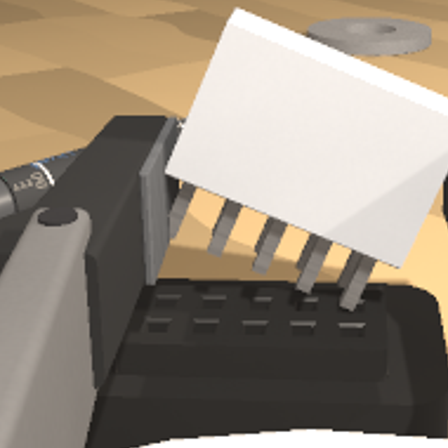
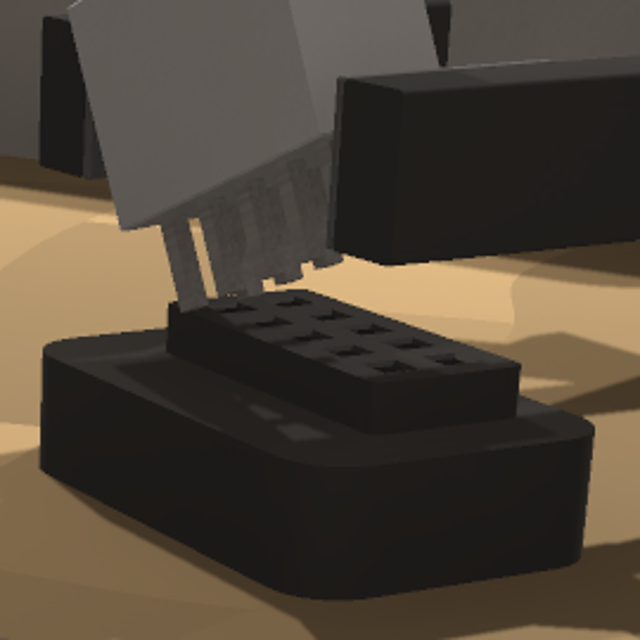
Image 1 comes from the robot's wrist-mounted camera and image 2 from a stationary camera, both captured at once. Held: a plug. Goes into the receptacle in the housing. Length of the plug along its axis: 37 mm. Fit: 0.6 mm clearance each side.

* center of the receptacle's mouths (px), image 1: [255, 315]
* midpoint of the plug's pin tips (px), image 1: [259, 260]
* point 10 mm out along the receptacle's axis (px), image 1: [254, 260]
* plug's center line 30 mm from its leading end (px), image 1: [330, 103]
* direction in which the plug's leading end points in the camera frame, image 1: [-0.40, 0.90, 0.18]
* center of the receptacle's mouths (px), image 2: [337, 332]
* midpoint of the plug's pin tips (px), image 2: [300, 271]
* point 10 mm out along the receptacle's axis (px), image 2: [343, 243]
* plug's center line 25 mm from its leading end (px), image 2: [248, 50]
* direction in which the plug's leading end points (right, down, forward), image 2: [0.24, 0.97, 0.06]
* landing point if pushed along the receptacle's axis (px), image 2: [296, 336]
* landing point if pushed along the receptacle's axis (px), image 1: [260, 299]
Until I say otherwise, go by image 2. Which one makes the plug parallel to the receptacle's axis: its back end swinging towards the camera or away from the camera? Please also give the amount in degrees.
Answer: towards, 17°
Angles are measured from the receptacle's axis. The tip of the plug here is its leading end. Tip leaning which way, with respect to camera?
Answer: Toward the camera.
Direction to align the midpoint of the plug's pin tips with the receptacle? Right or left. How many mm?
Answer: right, 4.5 mm
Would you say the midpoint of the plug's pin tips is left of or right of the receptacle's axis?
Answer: left
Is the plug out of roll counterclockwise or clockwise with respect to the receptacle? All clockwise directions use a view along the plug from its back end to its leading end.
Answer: counterclockwise
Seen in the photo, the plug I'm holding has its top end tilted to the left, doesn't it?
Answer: Yes
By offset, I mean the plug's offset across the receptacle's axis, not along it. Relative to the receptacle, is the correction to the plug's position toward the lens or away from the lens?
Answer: Away from the lens
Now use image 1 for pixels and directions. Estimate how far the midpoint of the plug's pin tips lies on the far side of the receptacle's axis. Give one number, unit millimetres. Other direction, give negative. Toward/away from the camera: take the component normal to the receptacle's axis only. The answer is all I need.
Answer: 5.3
